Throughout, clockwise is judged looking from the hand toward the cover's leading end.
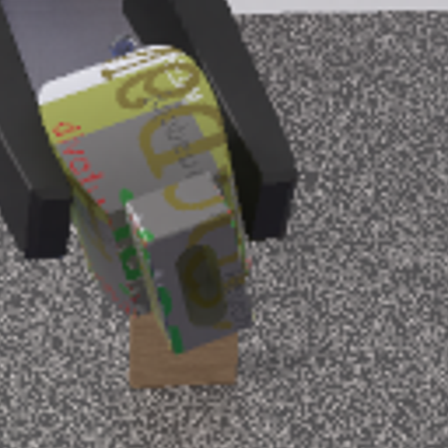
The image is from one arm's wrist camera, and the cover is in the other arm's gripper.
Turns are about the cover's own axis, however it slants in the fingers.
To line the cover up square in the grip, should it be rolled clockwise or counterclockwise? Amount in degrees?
Counterclockwise, 18°
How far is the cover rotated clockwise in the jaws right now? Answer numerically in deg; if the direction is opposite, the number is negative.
18
